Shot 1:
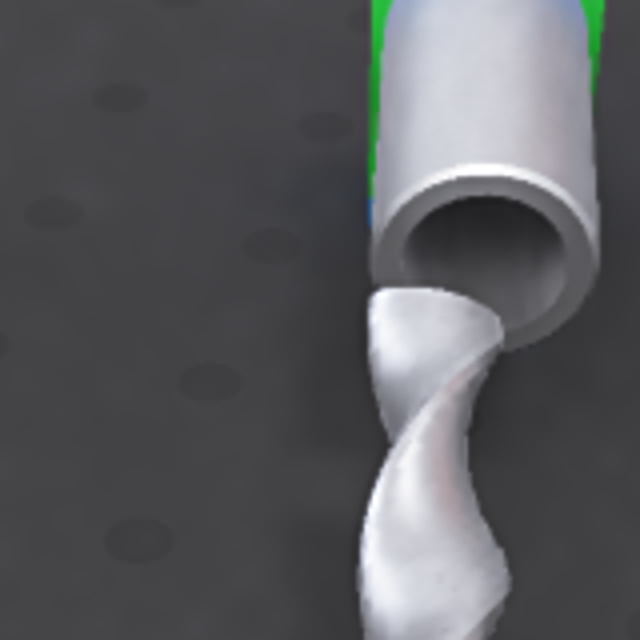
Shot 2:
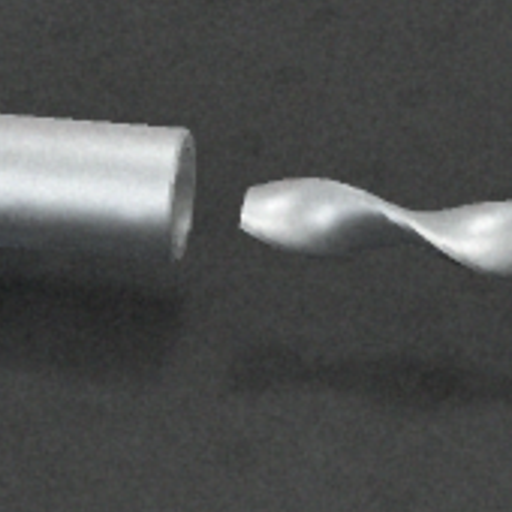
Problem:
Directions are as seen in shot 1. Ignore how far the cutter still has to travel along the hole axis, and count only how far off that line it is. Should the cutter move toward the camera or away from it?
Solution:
away
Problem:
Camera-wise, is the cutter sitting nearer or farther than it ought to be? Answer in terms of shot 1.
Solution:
nearer
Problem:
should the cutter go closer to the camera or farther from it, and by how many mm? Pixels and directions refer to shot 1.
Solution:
farther from the camera, 1 mm
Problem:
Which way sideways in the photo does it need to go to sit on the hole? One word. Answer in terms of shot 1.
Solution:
right
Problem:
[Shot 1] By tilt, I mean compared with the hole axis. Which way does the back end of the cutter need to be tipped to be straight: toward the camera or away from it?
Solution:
The back end needs to be tipped toward the camera.
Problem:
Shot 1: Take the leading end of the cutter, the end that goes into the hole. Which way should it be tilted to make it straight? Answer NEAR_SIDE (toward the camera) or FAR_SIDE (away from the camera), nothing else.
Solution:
FAR_SIDE
